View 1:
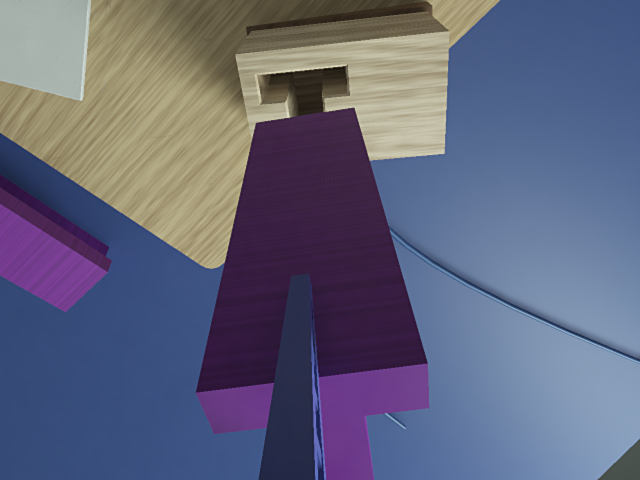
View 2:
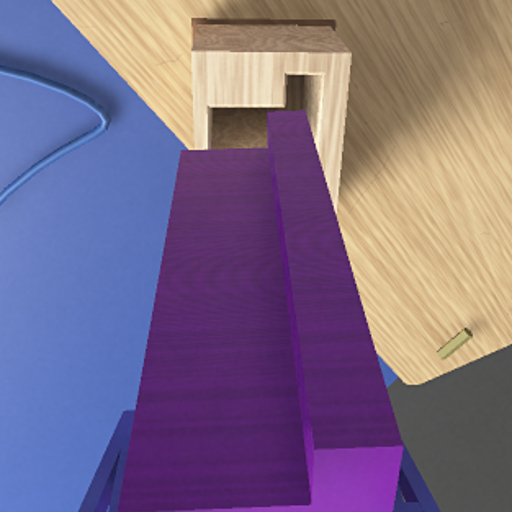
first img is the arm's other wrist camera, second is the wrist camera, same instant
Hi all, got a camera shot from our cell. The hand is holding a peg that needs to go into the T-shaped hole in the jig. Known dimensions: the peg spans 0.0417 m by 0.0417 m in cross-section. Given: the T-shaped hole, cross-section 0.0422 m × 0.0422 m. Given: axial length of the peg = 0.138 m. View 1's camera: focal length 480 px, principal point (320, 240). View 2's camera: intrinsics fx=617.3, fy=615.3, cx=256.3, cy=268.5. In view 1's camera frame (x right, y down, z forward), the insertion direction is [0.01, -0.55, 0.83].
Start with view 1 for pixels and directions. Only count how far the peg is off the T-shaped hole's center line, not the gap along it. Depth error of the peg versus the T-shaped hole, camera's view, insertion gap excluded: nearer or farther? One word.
farther
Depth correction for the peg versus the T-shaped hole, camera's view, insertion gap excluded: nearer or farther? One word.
nearer
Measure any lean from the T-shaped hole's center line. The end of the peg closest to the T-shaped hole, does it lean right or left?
It leans left.
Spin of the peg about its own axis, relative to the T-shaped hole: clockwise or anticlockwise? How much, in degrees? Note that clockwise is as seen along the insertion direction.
2° anticlockwise
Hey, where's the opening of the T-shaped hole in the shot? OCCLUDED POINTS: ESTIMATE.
(306, 114)
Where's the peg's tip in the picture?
(312, 160)
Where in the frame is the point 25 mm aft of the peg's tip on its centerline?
(313, 186)
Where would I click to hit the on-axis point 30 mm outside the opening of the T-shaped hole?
(303, 137)
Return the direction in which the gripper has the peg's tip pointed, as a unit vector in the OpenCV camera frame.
[-0.03, -0.55, 0.83]
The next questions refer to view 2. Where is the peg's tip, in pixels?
(243, 171)
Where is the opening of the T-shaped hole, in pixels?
(264, 129)
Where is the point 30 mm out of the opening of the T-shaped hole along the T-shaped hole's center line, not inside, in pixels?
(268, 157)
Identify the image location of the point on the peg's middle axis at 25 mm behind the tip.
(245, 204)
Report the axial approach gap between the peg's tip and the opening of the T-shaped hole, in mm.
35.7
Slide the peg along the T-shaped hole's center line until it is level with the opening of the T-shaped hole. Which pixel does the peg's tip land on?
(241, 136)
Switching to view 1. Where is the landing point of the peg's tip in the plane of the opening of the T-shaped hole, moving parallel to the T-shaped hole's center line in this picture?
(314, 131)
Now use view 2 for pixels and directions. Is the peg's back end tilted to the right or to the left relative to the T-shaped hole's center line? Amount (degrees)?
1° left
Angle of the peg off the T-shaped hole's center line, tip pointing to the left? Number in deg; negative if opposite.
-1
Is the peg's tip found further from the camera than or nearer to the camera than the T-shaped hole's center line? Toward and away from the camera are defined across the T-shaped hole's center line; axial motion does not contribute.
further
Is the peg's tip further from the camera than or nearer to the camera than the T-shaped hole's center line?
further
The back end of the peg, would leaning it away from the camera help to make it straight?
No
